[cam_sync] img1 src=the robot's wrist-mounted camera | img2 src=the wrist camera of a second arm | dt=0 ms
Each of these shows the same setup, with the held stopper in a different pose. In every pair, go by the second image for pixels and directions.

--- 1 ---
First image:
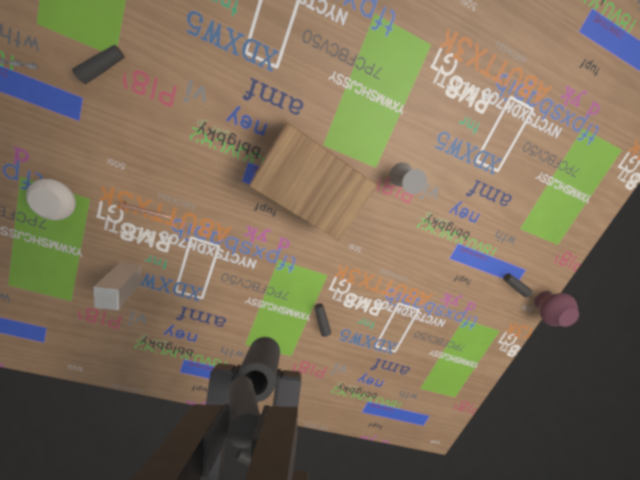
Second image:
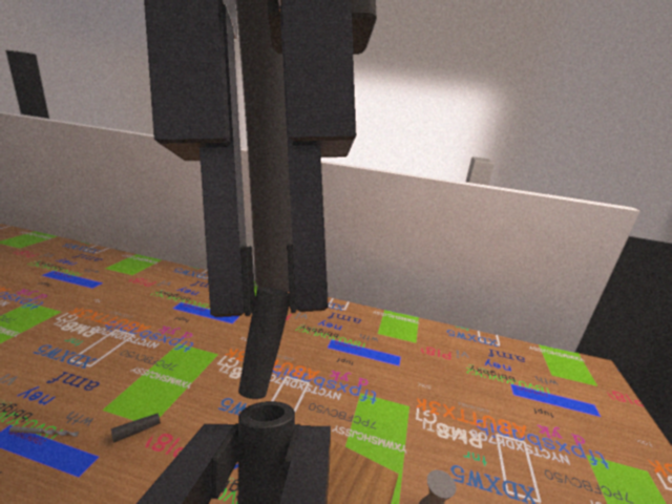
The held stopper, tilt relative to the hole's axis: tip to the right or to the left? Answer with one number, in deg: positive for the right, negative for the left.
-11
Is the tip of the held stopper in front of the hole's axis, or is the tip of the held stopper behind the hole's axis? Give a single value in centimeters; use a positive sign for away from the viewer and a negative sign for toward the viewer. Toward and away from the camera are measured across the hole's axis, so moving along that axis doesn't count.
0.2
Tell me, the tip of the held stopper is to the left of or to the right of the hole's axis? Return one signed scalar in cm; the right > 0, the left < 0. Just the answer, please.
-0.5
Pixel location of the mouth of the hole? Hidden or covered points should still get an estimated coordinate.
[267, 412]

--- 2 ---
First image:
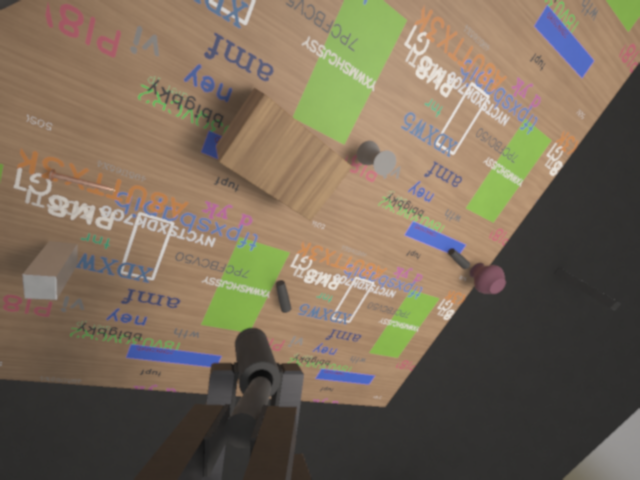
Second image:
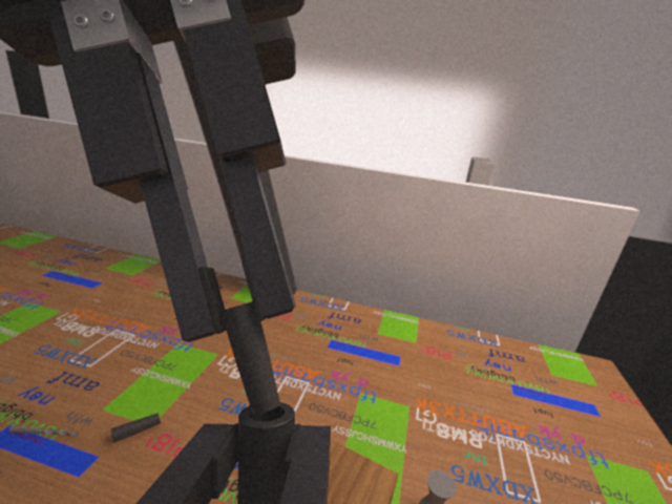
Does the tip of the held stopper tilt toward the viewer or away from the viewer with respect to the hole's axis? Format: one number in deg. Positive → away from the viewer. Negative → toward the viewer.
-9
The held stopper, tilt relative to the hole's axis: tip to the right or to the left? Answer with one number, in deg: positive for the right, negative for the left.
16
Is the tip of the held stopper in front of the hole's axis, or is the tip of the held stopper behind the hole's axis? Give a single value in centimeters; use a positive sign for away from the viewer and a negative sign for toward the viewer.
-0.2
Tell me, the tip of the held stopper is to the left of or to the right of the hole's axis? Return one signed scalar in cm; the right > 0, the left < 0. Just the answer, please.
0.0
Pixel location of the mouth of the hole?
[267, 412]

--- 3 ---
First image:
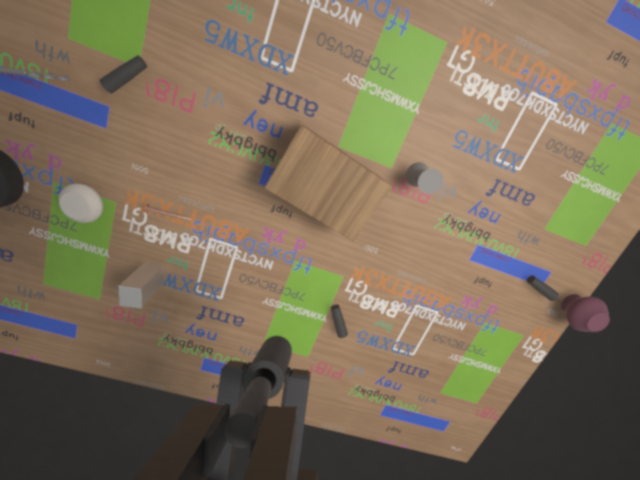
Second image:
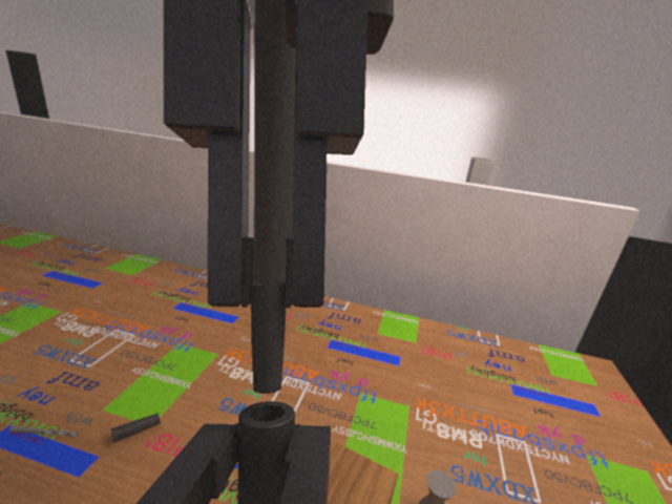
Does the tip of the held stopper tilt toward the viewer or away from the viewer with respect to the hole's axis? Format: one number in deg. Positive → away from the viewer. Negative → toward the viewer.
0
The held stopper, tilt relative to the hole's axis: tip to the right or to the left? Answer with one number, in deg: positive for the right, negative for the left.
0
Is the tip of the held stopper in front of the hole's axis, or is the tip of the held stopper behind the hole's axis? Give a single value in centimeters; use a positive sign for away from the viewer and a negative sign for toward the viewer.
0.0
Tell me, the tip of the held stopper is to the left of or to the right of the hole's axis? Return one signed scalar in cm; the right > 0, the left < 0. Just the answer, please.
0.0
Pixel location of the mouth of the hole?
[267, 412]

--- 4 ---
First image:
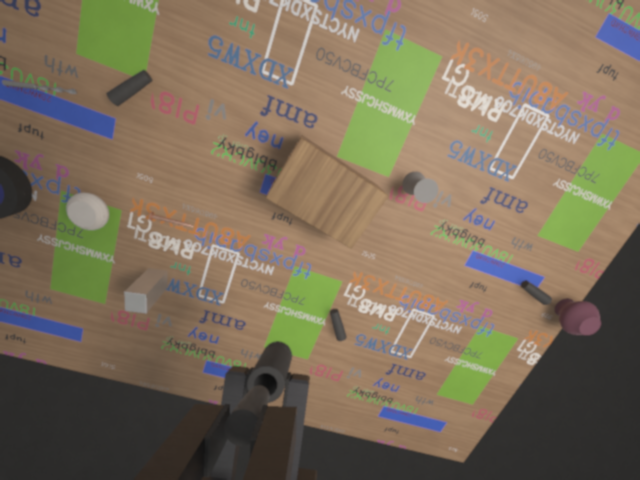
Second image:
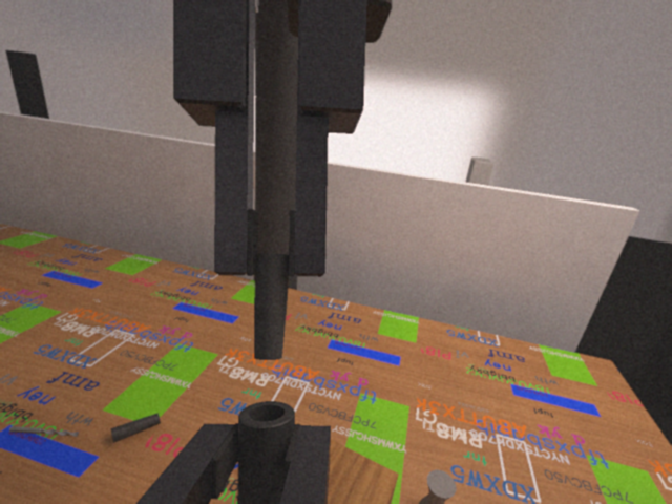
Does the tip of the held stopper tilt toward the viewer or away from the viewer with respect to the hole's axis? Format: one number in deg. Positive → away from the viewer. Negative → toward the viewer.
-8
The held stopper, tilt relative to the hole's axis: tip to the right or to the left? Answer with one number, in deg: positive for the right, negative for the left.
-2
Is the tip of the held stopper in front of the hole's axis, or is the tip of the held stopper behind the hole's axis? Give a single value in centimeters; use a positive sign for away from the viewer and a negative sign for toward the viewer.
0.2
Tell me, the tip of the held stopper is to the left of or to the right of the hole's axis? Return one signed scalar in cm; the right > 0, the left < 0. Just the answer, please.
0.0
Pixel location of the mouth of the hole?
[267, 412]

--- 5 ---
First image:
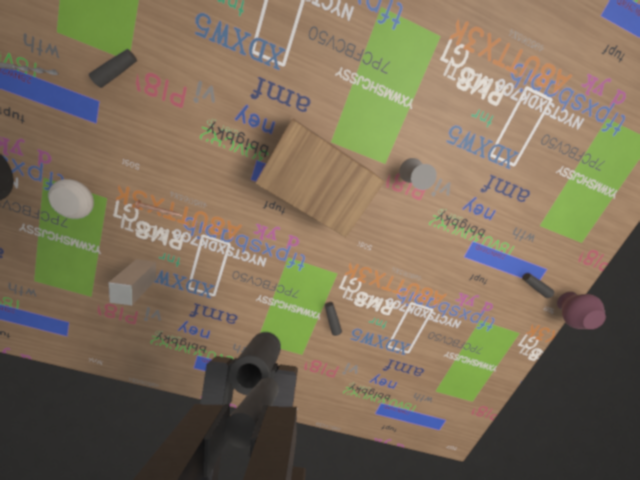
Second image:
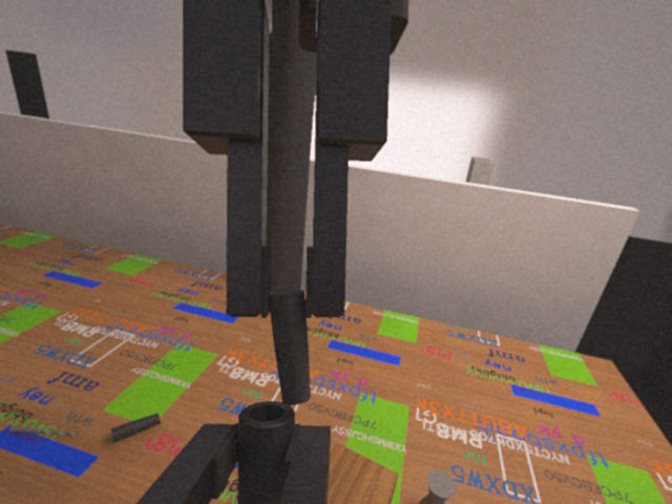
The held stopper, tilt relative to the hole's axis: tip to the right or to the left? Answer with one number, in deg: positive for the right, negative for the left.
6
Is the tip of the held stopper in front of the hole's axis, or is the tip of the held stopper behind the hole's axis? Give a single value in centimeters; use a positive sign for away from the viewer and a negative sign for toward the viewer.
-0.4
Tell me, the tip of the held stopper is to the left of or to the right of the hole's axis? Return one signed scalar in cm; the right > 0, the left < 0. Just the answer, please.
1.0
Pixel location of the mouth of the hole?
[267, 412]
